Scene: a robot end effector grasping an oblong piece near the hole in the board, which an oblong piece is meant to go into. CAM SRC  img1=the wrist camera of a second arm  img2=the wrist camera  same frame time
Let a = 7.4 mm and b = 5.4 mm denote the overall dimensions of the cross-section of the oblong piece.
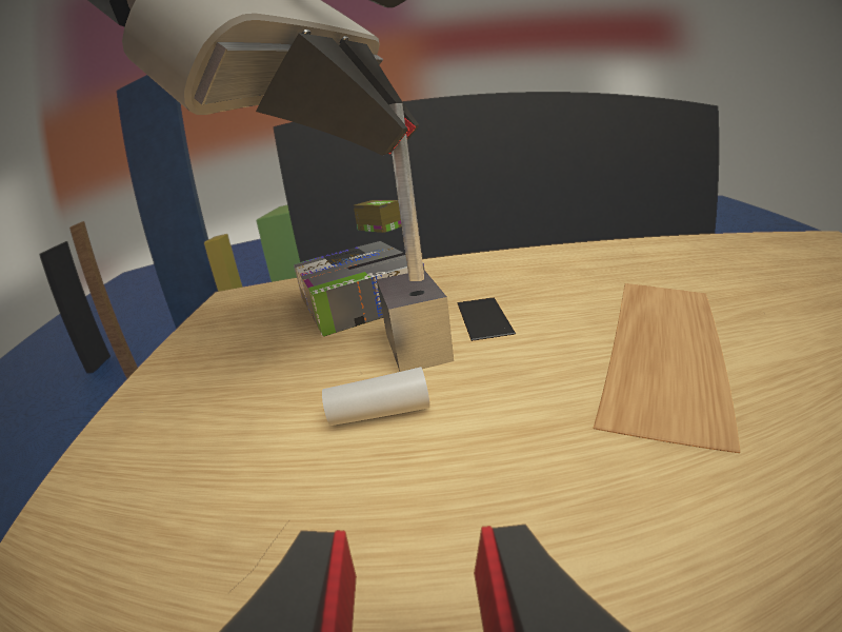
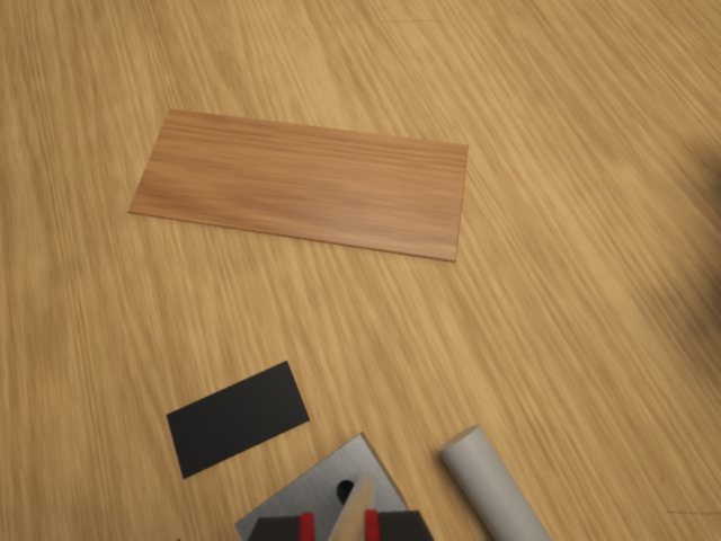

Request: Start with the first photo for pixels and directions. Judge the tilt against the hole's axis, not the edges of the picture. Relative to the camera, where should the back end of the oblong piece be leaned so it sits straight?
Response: Toward the camera
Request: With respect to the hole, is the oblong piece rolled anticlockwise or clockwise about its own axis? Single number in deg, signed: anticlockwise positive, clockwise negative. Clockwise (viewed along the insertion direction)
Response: -32.0
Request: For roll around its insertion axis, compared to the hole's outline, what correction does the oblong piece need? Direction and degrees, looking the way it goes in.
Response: Counterclockwise 32.0°
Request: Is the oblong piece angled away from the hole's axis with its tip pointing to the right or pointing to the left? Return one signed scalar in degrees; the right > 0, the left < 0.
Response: -0.5
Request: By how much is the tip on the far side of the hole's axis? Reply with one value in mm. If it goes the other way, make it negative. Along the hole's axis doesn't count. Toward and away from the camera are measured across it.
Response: -6.7
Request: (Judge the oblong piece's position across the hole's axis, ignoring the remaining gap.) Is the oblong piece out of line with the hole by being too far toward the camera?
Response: Yes
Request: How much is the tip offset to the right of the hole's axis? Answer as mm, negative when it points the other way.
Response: 0.9
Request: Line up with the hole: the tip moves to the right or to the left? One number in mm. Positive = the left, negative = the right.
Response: 0.9
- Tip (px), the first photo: (416, 279)
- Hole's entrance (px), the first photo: (416, 293)
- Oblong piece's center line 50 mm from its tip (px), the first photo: (402, 173)
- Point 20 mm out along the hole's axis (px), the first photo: (411, 254)
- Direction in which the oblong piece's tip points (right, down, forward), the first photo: [0.12, 0.90, 0.42]
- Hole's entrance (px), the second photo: (348, 494)
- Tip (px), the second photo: (366, 486)
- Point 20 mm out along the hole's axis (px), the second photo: (343, 507)
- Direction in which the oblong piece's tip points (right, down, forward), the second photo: [0.08, 0.33, 0.94]
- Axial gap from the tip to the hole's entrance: 9.6 mm
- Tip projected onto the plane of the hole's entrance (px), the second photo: (367, 481)
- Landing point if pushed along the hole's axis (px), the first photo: (419, 298)
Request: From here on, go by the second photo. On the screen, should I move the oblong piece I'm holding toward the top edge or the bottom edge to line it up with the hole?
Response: bottom
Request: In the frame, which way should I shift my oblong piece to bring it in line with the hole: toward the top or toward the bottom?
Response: bottom
